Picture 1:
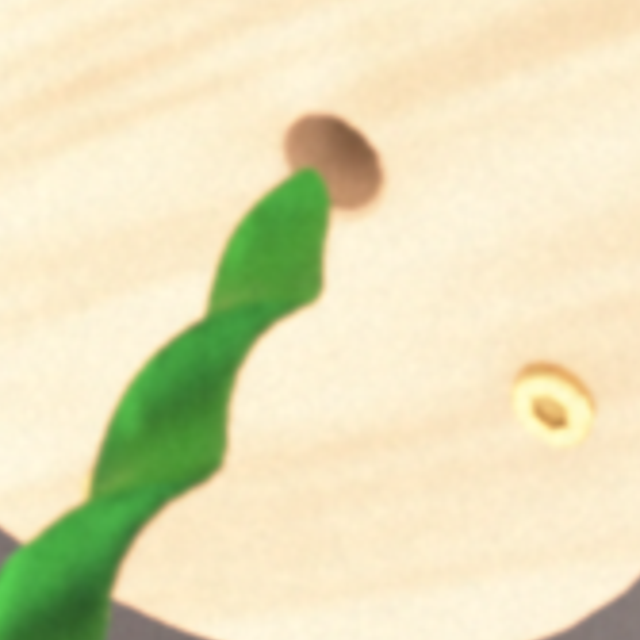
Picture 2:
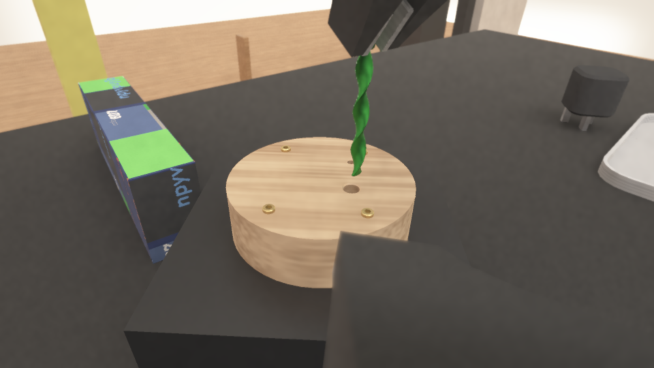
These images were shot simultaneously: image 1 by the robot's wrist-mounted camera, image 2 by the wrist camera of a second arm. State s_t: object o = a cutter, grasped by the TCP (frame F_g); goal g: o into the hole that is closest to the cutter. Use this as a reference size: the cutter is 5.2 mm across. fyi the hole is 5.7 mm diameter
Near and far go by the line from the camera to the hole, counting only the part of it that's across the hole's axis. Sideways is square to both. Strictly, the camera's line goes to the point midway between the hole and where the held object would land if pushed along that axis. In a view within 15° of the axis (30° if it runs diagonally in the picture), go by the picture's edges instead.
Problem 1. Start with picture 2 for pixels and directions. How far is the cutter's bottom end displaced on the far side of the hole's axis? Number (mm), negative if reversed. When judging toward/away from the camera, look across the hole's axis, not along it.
0.4
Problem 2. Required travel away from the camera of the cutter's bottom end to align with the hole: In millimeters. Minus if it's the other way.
-0.4
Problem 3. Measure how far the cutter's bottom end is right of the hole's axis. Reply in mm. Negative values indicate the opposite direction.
1.4
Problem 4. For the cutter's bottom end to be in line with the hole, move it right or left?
left
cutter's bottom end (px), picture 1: x=310, y=211
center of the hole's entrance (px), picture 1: x=329, y=165
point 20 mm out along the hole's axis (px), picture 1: x=186, y=388
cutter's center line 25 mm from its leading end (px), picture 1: x=104, y=536
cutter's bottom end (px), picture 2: x=356, y=173
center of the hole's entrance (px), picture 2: x=351, y=188
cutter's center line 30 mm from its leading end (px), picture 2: x=362, y=86
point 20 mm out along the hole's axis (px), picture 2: x=355, y=135
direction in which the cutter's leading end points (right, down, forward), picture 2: [-0.02, 0.84, 0.54]
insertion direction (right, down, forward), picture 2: [-0.02, 0.84, 0.54]
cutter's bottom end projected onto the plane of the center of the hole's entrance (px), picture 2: x=355, y=187
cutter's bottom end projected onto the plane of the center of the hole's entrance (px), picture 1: x=346, y=153
